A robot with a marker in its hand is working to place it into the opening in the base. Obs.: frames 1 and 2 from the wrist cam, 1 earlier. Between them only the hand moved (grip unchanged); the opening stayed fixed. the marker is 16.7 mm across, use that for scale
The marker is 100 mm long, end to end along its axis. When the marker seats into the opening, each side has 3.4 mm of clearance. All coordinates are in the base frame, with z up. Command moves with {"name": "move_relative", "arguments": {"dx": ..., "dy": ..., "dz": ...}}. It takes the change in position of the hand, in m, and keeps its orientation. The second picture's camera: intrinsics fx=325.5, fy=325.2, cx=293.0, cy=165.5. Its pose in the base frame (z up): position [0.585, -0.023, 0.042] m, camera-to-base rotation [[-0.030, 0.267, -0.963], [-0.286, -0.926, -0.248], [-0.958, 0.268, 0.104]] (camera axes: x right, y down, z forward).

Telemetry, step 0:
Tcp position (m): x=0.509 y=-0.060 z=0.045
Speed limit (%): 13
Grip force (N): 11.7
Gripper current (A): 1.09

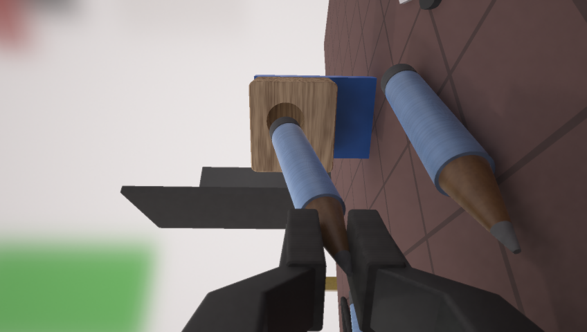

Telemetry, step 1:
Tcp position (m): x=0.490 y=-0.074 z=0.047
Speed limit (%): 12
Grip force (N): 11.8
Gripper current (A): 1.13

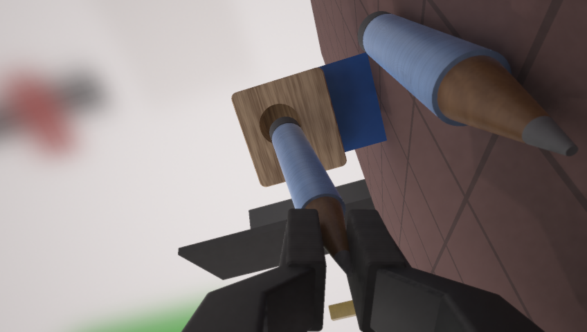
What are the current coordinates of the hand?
x=0.490 y=-0.074 z=0.047

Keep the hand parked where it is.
{"name": "move_relative", "arguments": {"dx": 0.000, "dy": 0.000, "dz": 0.000}}

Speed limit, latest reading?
12%
